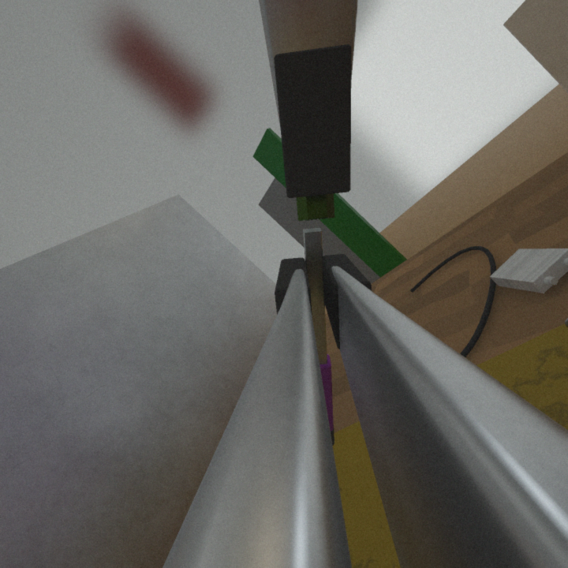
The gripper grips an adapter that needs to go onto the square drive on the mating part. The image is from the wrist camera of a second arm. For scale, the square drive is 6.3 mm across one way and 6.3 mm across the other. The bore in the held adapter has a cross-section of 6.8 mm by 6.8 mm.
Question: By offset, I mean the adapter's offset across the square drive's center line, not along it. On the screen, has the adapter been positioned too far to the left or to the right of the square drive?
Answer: It has been positioned too far to the right.
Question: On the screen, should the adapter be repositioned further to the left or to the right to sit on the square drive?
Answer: It should be repositioned further to the left.
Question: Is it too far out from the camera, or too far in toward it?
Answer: Too far out from the camera, 4.1 mm.
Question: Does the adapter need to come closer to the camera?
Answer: Yes.
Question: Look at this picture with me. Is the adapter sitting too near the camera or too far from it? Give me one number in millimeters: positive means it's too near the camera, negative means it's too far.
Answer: -4.1 mm
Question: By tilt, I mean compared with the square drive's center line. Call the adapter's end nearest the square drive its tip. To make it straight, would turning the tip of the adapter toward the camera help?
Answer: No
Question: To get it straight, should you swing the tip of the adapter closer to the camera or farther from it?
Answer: farther
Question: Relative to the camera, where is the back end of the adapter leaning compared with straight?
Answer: Away from the camera
